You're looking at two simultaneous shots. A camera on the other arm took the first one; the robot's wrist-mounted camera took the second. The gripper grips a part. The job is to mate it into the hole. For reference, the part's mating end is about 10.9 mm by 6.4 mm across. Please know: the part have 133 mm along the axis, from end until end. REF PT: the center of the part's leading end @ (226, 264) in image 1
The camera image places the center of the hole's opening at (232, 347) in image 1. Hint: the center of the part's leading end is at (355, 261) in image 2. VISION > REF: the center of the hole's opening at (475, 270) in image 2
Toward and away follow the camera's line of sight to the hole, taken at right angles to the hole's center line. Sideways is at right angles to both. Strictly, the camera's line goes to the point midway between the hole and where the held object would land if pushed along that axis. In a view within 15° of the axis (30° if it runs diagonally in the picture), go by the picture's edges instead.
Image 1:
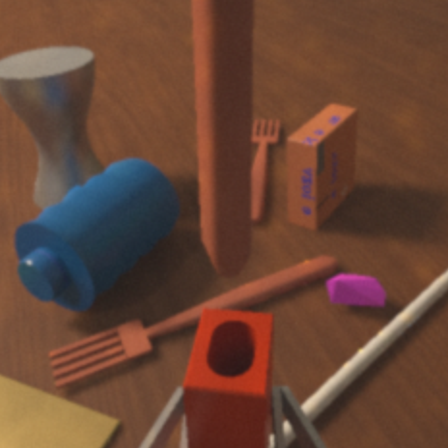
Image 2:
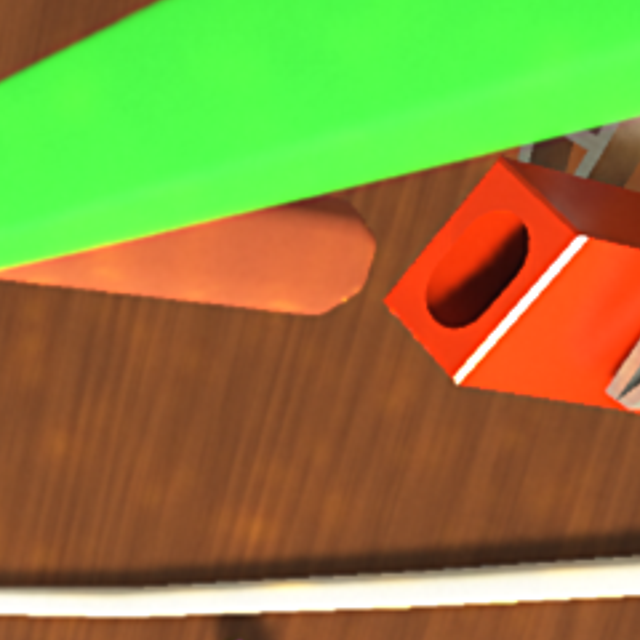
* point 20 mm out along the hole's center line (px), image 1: (230, 256)
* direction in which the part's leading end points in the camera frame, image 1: [0.00, 0.90, 0.44]
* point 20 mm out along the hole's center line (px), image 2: (338, 241)
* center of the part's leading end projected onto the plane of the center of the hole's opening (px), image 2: (473, 285)
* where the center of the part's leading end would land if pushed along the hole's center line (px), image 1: (228, 341)

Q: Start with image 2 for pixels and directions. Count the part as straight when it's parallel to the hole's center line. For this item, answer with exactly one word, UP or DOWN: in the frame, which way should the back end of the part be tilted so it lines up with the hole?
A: UP

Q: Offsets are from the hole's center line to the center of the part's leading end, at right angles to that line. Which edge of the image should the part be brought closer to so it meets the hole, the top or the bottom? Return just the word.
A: top

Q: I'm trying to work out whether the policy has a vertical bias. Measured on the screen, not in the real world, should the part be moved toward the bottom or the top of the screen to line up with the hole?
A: Top

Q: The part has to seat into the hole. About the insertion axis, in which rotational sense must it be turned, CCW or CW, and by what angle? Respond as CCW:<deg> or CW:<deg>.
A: CW:26
